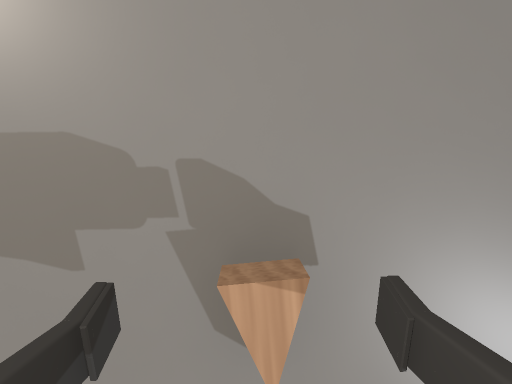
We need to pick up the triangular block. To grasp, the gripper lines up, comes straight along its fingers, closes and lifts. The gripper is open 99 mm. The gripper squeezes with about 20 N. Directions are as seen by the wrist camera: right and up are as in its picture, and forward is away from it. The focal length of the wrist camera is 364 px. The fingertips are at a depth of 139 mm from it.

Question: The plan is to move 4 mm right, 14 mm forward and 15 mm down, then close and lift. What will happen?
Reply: It's held firmly, and lifts cleanly.

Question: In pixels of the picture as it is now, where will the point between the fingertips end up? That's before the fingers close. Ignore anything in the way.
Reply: (258, 328)

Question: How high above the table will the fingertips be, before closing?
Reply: 19 mm

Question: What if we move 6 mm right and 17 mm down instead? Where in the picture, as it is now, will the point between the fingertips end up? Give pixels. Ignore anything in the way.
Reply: (264, 347)

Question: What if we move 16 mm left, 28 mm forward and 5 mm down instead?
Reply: (215, 294)

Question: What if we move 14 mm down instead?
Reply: (248, 340)

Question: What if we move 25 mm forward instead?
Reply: (249, 286)
